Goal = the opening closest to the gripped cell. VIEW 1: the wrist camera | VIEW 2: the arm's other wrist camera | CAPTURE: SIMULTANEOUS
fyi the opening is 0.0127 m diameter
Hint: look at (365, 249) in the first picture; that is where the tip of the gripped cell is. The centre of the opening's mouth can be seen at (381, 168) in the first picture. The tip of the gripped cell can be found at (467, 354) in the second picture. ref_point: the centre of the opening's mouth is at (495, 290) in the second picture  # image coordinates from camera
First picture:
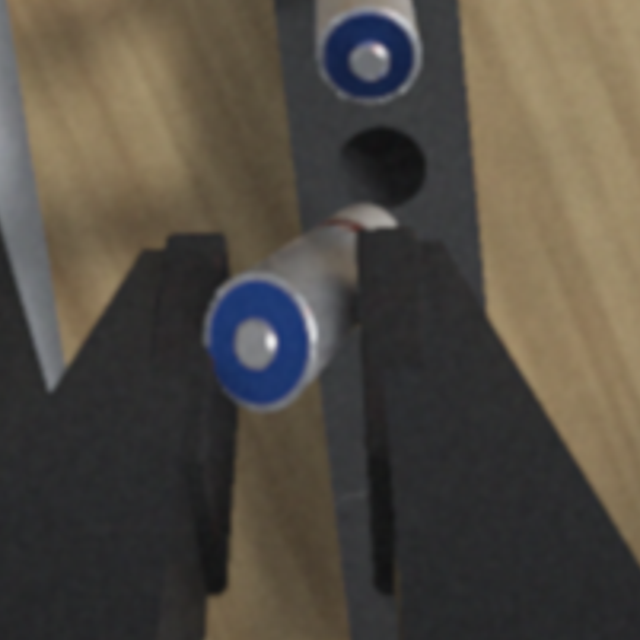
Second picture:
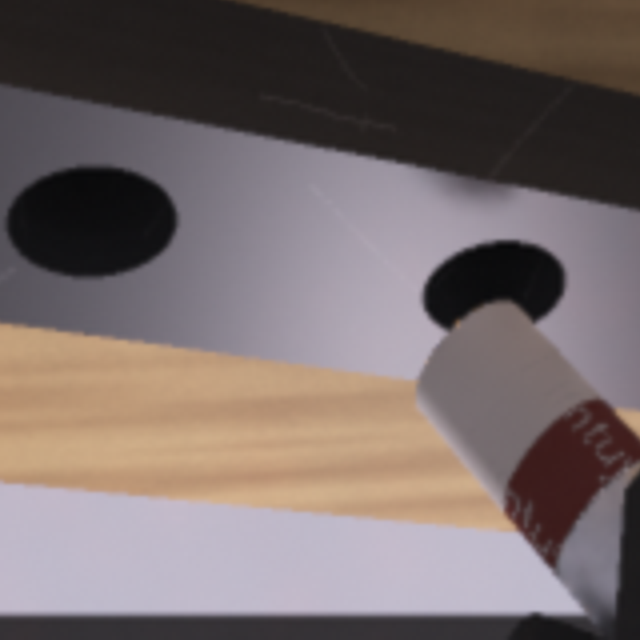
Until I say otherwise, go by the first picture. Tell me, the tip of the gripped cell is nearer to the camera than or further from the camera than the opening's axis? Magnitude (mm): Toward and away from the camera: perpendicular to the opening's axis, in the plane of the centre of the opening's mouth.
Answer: 4.7 mm further

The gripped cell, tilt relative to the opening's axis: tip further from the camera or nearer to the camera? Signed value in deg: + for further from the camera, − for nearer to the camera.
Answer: 30.1

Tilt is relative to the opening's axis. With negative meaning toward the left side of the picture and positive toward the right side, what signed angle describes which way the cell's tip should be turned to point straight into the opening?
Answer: -12.7°
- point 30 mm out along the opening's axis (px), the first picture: (399, 346)
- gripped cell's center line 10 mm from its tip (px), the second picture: (544, 443)
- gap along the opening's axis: 9.5 mm
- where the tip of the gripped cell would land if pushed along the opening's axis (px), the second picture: (460, 257)
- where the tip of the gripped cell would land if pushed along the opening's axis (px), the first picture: (362, 200)
